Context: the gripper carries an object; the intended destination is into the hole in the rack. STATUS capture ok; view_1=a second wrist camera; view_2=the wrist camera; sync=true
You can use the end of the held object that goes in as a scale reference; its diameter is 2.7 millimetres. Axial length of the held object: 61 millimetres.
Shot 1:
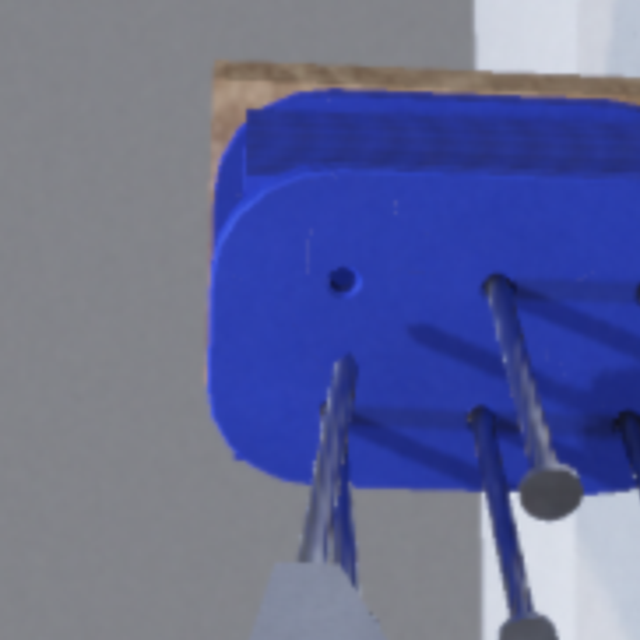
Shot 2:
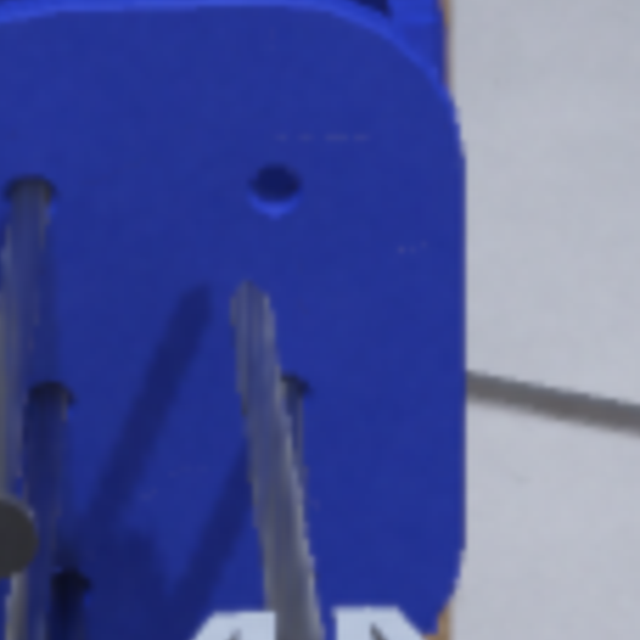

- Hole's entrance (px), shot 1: [343, 282]
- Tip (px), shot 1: [349, 353]
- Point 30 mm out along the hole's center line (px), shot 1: [357, 428]
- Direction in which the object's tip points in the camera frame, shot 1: [0.11, -0.47, 0.87]
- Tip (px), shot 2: [245, 280]
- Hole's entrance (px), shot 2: [275, 189]
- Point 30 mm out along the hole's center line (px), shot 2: [282, 429]
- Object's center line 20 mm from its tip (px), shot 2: [264, 412]
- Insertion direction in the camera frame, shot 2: [-0.01, -0.53, 0.85]
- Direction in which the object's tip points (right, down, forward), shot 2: [-0.06, -0.42, 0.91]
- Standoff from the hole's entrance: 11.9 mm
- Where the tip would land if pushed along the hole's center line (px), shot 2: [245, 193]
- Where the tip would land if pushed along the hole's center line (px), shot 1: [344, 299]
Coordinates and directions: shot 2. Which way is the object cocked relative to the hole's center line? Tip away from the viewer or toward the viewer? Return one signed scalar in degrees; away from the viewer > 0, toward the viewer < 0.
8
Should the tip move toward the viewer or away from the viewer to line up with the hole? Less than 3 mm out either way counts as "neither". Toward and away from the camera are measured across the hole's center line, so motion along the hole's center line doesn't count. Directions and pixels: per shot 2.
neither
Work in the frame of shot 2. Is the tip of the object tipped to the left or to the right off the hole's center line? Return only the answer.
Left
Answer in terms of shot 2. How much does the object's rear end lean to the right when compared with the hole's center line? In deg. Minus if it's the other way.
3
